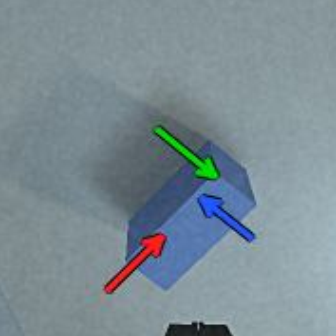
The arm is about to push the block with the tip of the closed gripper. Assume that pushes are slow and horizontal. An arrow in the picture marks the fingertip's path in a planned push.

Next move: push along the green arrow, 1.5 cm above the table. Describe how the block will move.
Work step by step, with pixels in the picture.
The push goes from [157, 129] to [214, 175].
In the picture, it goes mostly right.
The center of mass is at [188, 213].
The push's line passes above the center of mass.
Pushing right, above the center of mass, turns it clockwise.
Answer: It slides, and turns clockwise by about 25° (seen from above).
